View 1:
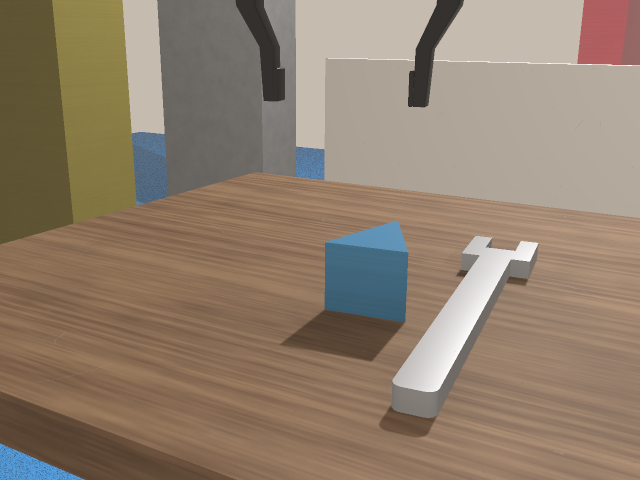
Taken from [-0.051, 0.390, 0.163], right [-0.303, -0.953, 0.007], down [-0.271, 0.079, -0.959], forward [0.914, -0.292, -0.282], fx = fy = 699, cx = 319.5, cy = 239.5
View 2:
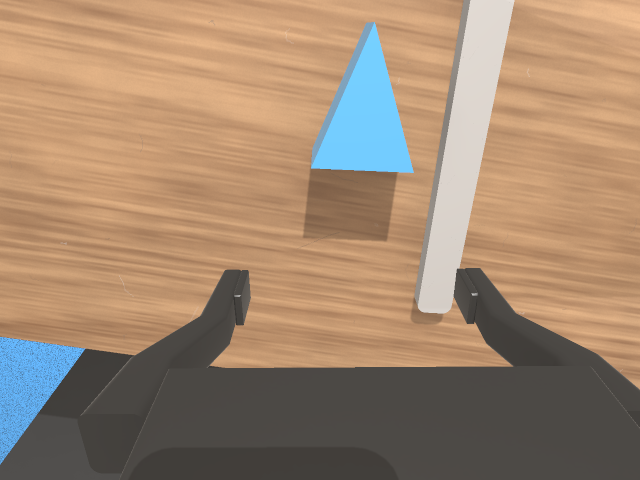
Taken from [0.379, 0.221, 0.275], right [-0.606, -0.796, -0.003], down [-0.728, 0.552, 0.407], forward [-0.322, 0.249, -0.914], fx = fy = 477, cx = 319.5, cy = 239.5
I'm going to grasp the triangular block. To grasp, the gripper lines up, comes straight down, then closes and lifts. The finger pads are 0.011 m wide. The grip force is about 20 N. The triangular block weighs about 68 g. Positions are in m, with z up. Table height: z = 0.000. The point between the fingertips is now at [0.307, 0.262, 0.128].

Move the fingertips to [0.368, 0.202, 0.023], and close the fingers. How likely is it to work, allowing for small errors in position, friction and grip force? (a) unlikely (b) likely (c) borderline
b

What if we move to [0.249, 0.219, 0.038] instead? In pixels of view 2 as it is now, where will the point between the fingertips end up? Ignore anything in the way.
[469, 235]

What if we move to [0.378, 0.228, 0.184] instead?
[292, 58]
